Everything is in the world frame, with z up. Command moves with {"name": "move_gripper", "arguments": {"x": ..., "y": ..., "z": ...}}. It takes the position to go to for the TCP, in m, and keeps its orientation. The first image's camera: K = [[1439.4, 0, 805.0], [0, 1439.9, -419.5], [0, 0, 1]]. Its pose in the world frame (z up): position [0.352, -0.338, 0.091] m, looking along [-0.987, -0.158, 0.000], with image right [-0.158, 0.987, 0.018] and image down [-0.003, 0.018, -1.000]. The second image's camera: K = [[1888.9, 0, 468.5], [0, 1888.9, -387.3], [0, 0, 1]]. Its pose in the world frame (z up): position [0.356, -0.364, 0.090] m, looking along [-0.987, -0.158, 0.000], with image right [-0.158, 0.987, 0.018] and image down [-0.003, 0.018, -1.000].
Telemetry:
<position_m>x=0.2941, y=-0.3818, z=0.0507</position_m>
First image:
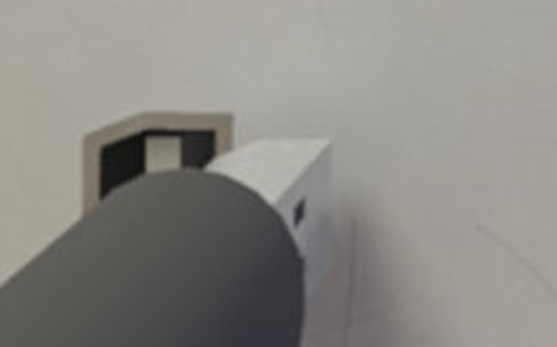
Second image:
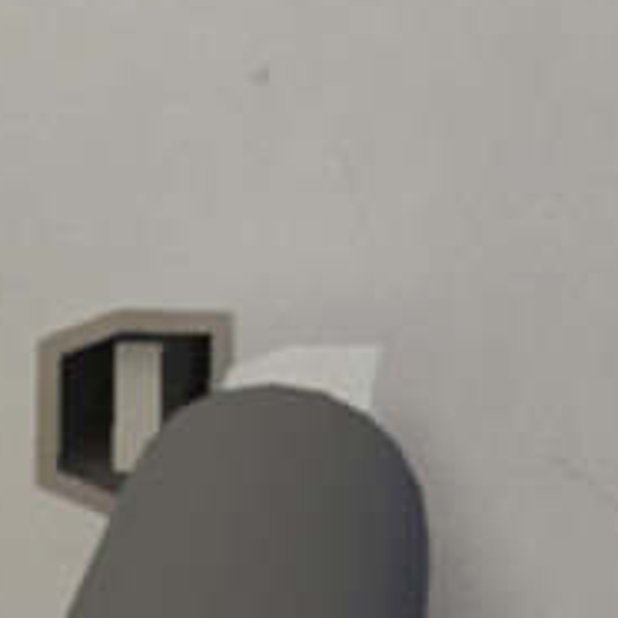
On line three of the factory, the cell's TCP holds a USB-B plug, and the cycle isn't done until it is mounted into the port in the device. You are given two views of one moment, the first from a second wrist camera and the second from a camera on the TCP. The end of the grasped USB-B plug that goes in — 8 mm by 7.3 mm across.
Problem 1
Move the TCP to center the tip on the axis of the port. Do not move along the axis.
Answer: {"name": "move_gripper", "arguments": {"x": 0.2955, "y": -0.3904, "z": 0.0500}}
